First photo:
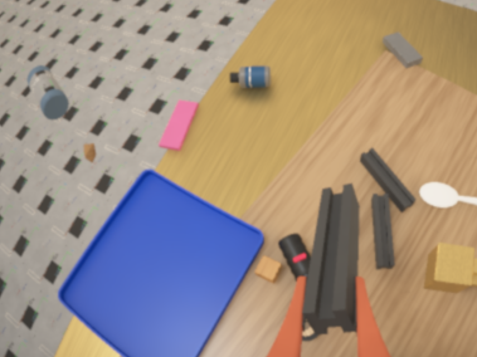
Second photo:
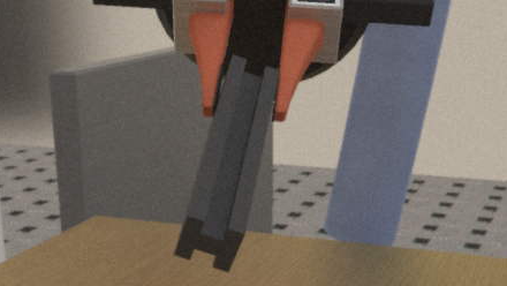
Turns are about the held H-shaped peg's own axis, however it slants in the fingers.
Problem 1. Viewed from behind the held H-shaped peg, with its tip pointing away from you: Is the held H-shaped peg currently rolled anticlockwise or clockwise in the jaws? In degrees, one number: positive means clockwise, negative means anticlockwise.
-16
